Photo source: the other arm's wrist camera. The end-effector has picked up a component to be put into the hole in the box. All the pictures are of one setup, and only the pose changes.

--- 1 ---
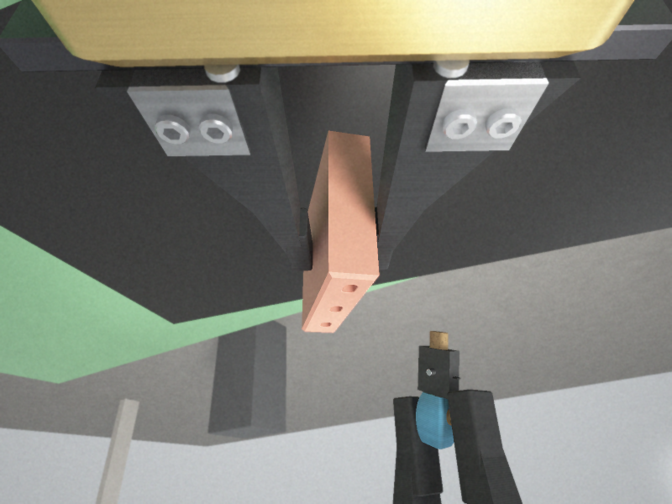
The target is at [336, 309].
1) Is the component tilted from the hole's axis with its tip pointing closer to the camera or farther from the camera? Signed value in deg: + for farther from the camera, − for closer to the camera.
-18.8
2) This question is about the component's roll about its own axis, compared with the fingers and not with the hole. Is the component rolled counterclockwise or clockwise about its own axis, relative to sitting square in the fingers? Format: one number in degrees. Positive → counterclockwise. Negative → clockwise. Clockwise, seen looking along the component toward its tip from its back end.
1.4
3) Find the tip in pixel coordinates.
[438, 331]

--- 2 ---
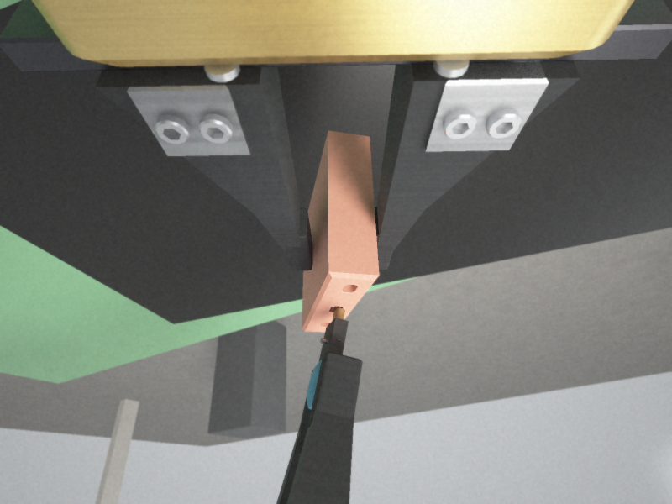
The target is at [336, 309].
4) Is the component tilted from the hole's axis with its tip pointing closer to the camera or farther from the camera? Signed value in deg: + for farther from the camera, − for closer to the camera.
5.2
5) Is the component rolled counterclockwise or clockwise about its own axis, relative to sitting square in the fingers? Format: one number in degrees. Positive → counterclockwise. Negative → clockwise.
-5.2
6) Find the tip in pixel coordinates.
[339, 311]
